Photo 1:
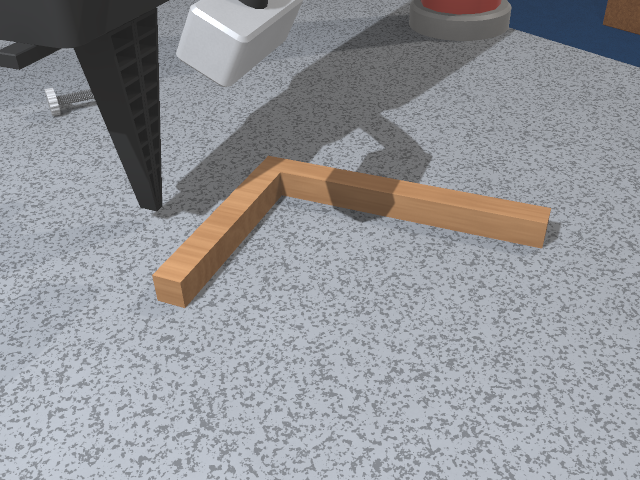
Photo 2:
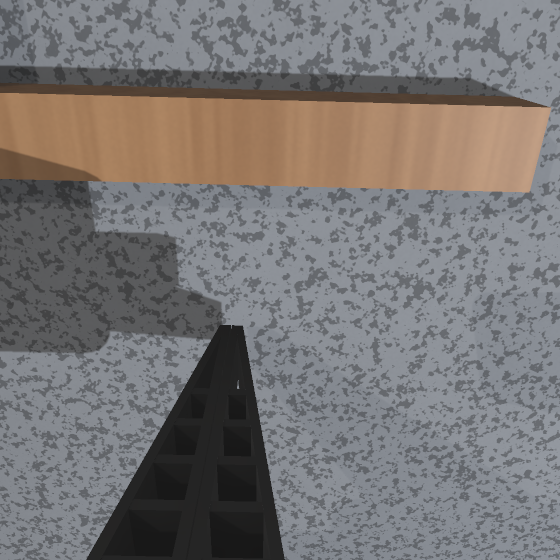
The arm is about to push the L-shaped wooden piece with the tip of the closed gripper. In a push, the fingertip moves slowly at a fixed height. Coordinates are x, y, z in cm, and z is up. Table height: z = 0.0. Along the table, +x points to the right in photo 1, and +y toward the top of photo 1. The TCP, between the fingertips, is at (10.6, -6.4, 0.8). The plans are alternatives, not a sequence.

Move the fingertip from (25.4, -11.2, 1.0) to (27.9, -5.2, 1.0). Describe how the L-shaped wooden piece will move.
It slides, and turns counterclockwise by about 20° (seen from above).

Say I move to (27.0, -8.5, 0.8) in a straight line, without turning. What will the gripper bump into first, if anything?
The L-shaped wooden piece

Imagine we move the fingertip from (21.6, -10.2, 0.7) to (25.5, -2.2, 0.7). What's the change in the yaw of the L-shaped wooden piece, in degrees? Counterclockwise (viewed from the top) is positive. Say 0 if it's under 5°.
19

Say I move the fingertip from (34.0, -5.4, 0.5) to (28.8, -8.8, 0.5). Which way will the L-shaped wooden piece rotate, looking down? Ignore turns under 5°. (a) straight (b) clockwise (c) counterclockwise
b

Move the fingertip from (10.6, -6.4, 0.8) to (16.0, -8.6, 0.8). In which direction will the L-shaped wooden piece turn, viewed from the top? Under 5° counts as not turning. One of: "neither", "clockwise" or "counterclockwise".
counterclockwise

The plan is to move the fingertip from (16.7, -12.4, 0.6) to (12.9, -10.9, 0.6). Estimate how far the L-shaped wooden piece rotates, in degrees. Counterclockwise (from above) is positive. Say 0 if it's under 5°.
-10

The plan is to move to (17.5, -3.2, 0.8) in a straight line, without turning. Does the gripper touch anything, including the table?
Yes

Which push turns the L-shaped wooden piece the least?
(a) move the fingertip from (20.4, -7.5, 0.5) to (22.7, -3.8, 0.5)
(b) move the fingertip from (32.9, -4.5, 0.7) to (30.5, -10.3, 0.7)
(a)

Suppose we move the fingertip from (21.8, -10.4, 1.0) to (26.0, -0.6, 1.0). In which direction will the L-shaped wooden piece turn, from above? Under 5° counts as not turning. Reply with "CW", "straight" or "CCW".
CCW

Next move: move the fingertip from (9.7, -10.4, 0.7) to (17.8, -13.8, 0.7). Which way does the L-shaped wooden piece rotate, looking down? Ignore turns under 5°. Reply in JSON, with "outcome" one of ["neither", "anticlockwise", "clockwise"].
{"outcome": "anticlockwise"}
